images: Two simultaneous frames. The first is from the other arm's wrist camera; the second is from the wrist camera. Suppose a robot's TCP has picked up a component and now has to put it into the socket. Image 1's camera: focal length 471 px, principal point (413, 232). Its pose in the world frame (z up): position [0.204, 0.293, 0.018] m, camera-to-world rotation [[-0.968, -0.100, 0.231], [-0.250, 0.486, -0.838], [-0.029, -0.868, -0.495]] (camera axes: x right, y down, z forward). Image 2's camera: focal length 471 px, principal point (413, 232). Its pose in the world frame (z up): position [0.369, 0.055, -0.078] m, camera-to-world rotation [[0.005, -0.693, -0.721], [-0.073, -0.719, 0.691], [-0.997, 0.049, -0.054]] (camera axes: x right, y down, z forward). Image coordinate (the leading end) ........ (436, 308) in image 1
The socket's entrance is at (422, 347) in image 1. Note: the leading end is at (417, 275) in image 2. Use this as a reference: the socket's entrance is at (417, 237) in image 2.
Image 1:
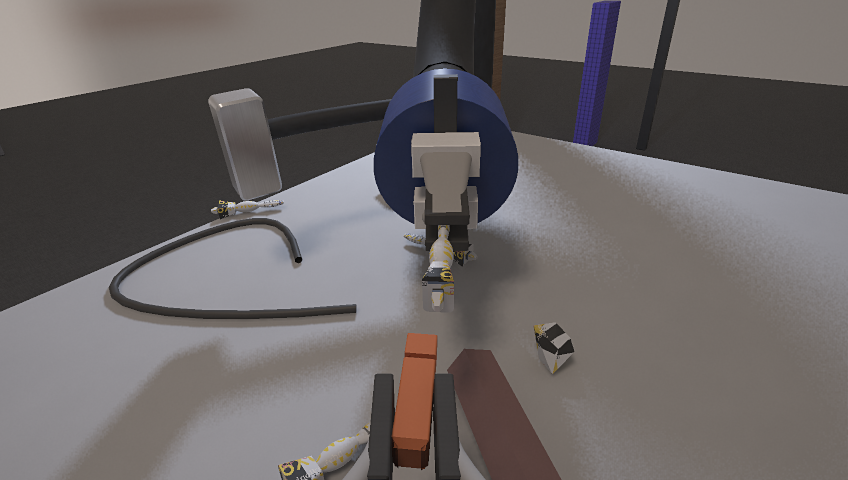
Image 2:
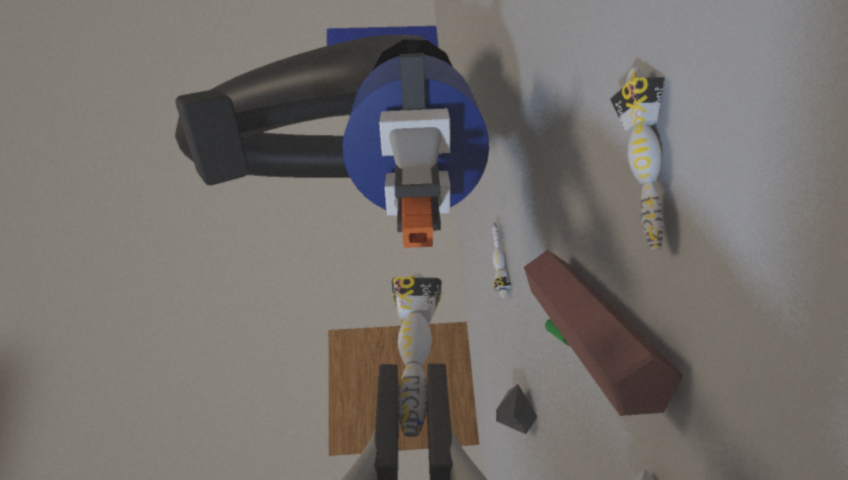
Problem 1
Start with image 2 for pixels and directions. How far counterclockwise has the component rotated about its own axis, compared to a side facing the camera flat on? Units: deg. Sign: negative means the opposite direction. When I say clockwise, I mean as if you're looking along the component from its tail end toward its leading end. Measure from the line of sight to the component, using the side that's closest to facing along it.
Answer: 2
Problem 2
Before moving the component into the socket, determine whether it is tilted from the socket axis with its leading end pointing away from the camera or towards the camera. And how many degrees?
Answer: 0°
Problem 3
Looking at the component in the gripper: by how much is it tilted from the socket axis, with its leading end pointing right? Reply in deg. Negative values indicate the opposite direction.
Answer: 3
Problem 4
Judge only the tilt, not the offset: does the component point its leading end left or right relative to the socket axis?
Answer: Right
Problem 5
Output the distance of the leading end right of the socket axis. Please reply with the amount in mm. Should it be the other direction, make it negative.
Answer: -0.7
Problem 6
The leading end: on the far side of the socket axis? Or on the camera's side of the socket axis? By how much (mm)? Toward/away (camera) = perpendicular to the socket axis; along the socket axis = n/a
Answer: 3.7 mm to the far side
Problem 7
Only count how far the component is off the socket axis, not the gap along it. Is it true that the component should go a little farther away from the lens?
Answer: No
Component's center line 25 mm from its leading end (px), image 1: (440, 264)
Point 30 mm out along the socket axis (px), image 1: (429, 287)
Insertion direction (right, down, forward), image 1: [-0.10, 0.54, -0.83]
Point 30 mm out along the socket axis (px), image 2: (419, 291)
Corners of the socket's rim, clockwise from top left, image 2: (408, 233), (426, 232), (427, 242), (409, 243)
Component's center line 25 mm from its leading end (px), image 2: (415, 327)
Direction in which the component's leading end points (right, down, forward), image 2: [0.03, -0.61, 0.79]
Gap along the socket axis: 17.7 mm
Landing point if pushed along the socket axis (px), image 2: (416, 245)
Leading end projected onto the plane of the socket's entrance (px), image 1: (433, 346)
